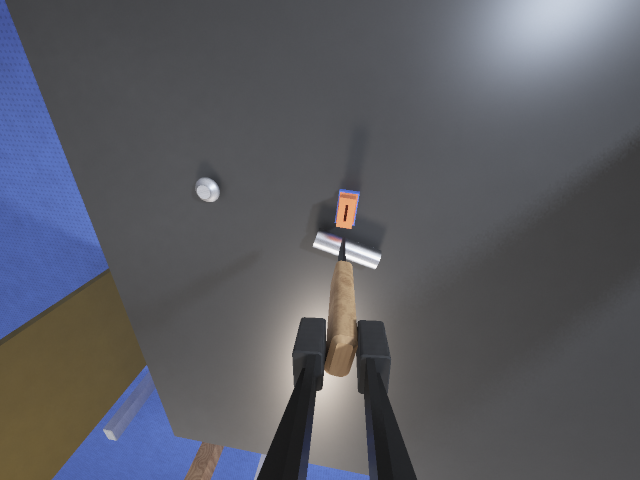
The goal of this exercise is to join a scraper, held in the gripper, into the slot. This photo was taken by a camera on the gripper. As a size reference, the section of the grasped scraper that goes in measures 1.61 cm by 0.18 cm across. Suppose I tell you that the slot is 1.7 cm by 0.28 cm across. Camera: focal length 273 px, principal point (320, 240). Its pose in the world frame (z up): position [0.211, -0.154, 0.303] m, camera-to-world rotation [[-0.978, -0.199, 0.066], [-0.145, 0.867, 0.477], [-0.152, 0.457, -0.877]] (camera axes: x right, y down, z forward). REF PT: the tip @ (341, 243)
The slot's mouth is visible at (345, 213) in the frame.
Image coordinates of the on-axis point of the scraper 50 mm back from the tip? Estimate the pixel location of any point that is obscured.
(341, 272)
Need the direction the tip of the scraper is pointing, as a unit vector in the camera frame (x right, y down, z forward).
[0.08, -0.36, 0.93]
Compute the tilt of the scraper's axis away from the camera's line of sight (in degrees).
21.5 degrees
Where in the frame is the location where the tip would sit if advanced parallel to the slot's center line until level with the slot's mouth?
(345, 225)
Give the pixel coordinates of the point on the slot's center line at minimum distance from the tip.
(342, 227)
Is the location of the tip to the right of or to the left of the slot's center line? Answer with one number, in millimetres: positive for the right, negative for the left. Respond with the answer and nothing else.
0
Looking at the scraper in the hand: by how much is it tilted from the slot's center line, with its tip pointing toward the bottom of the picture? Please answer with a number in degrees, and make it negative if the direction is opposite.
-5.6
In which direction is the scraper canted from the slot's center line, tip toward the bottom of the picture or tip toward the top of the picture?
up
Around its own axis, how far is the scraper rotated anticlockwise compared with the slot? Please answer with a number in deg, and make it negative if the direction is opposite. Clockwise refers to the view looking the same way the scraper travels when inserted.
-4.8
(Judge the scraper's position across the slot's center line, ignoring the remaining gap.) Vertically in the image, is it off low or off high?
Low
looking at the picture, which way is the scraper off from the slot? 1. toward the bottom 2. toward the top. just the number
1
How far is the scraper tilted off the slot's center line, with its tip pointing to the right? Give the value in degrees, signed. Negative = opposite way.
-2.9
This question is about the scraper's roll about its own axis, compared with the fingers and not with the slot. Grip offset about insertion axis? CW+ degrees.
+12.0°
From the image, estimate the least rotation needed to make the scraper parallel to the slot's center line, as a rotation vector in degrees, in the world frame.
[5, 4, 1]
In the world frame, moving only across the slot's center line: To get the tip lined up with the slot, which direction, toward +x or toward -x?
+x
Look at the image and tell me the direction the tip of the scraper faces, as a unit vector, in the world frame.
[0.06, 0.12, -0.99]
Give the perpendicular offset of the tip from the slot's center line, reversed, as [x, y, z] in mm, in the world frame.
[1.8, -12.2, -2.6]
